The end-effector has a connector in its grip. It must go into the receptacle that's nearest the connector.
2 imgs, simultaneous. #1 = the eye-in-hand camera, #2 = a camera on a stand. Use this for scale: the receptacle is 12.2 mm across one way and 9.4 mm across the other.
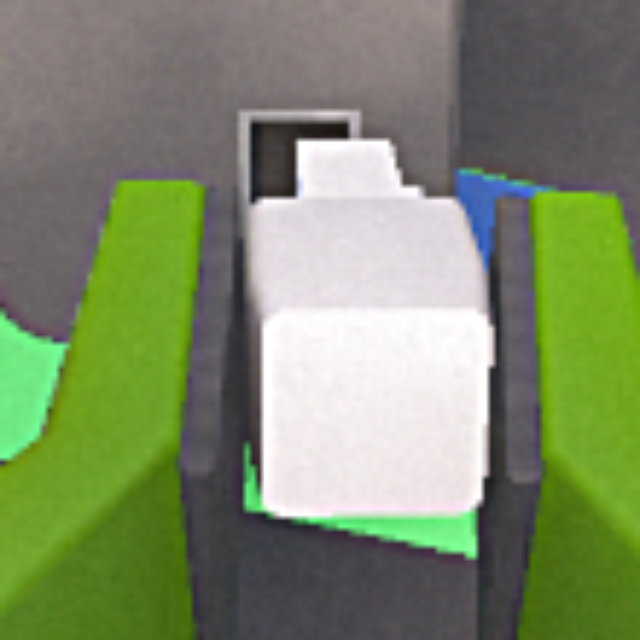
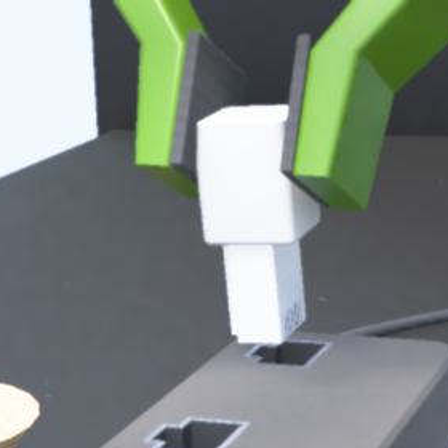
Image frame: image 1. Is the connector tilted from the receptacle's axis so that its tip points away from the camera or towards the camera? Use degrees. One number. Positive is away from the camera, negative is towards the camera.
+3

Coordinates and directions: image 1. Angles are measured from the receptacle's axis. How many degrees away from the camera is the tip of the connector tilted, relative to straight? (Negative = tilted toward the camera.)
3°

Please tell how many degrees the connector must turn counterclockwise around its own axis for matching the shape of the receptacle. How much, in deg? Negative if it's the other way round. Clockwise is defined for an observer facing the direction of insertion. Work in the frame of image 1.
+1

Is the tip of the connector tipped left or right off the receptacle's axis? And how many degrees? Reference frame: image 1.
left, 3°

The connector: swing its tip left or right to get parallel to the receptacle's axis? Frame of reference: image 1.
right
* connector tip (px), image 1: (341, 216)
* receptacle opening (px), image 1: (300, 198)
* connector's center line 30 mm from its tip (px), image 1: (372, 396)
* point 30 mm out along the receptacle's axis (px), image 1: (292, 394)
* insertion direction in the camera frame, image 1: [-0.04, -0.43, 0.90]
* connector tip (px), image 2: (272, 331)
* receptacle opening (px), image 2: (292, 353)
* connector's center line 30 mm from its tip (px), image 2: (253, 132)
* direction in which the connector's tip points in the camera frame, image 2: [0.09, 0.94, 0.33]
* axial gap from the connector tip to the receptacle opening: 3.1 mm
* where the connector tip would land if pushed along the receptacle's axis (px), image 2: (273, 351)
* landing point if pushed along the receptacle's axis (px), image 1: (341, 199)
